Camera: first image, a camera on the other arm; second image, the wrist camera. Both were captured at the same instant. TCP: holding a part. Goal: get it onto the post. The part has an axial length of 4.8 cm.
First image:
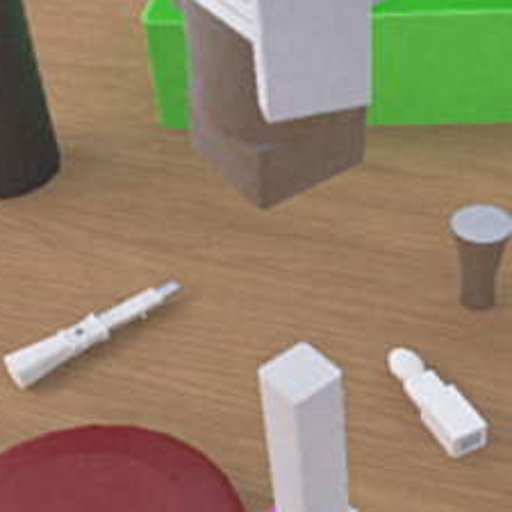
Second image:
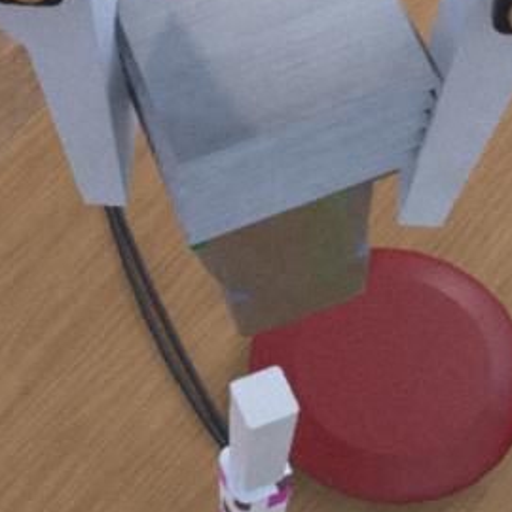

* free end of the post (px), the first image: x=299, y=372
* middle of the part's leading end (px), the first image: x=276, y=153
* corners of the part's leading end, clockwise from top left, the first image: x=187, y=145, x=289, y=100, x=368, y=161, x=261, y=213
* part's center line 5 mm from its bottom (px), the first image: x=276, y=130
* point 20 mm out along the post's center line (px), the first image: x=292, y=300
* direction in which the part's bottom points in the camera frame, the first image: [0.03, 0.73, 0.68]
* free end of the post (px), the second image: x=264, y=396
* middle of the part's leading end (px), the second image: x=280, y=261
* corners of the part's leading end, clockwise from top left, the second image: x=197, y=231, x=318, y=185, x=368, y=293, x=241, y=341
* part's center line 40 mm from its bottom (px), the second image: x=269, y=83
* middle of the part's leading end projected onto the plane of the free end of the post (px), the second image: x=264, y=395
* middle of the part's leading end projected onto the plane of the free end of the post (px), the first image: x=297, y=372
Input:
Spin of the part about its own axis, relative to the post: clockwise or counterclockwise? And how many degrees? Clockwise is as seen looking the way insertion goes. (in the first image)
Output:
clockwise, 3°
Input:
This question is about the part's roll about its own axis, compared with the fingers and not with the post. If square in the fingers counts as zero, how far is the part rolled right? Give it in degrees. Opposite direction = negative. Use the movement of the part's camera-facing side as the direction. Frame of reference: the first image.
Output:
24
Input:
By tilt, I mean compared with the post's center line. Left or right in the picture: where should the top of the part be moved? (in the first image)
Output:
Left
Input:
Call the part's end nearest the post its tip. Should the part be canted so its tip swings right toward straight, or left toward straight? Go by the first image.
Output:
Right
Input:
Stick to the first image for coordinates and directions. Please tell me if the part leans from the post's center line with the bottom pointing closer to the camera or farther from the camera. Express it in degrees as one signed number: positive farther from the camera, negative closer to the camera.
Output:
5
